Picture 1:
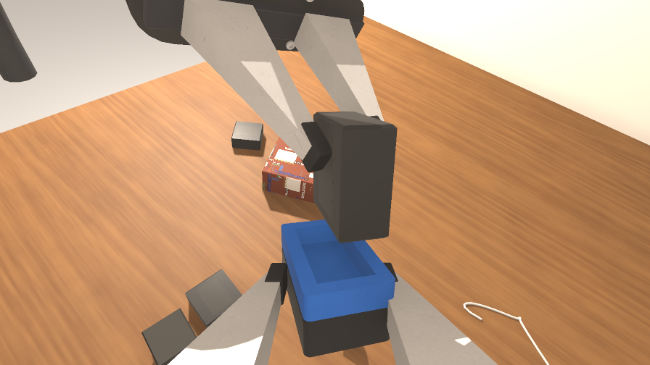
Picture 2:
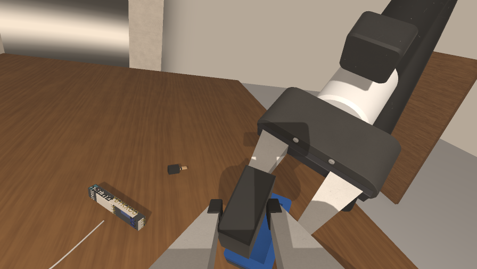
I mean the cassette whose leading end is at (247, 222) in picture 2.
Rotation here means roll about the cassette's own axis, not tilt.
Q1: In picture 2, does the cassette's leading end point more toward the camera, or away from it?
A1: Away
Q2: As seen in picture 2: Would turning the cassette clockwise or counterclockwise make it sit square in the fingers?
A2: Counterclockwise
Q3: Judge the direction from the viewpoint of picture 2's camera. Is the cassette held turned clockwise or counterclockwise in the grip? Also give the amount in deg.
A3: 24 degrees clockwise
